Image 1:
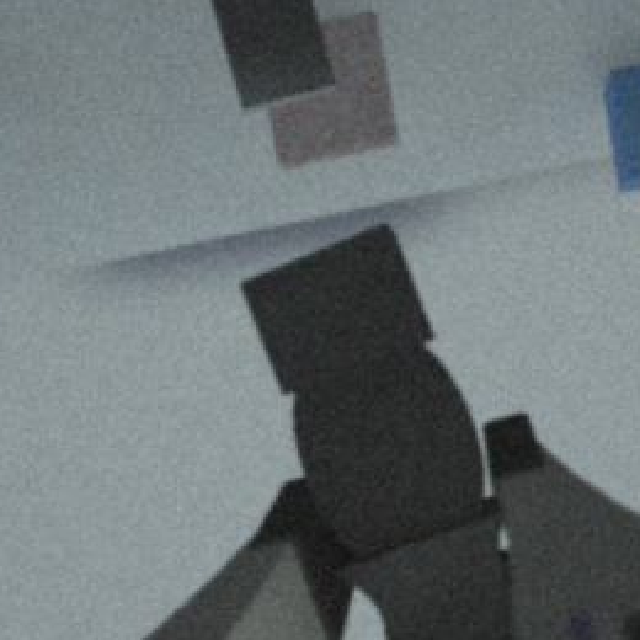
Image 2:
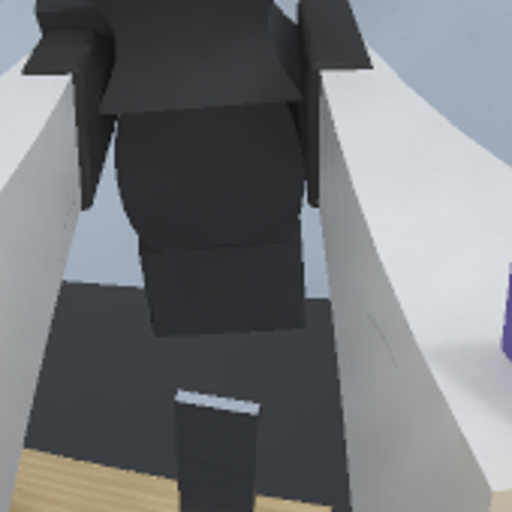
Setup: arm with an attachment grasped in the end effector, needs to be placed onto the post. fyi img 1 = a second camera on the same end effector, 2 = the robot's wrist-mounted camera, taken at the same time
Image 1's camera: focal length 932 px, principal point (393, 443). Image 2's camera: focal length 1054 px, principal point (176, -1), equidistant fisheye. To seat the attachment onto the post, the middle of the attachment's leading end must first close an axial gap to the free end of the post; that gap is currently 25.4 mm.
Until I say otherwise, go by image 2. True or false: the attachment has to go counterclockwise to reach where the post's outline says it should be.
False.

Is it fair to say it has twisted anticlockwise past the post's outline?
Yes

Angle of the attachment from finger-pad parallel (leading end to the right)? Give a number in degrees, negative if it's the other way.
4

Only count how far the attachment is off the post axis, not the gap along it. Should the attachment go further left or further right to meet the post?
left

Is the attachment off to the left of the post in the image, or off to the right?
It's off to the right.

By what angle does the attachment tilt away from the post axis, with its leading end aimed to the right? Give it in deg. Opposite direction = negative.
5

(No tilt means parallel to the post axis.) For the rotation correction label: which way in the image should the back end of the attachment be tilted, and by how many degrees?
Right, 5°

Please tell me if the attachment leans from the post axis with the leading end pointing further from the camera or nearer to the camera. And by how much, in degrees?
further, 1°

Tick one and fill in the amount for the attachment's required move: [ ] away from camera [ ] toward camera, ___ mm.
Away from camera, 1.8 mm

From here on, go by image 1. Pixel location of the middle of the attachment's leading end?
(318, 256)

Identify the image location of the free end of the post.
(290, 99)

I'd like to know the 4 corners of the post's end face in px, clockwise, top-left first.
(242, 109), (336, 84), (336, 90), (243, 114)

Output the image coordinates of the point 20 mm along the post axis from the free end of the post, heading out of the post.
(325, 221)

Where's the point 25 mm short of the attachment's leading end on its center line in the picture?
(374, 402)

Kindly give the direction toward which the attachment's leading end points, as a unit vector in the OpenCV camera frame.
[-0.36, -0.93, -0.04]

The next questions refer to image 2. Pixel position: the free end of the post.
(217, 402)

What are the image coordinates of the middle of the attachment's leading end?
(230, 308)

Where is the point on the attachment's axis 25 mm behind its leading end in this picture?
(216, 191)

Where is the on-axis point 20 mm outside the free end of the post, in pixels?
(217, 324)

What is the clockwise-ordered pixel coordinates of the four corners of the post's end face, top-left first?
(178, 390), (260, 403), (257, 414), (174, 400)

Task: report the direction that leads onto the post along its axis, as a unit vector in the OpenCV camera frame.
[0.03, 0.90, 0.43]

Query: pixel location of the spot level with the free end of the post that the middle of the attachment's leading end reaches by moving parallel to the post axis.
(229, 409)

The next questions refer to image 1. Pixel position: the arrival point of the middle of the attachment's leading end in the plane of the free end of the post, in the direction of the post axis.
(274, 101)

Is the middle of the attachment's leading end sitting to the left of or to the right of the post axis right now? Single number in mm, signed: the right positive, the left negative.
-2.5

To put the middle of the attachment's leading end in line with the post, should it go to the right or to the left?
right
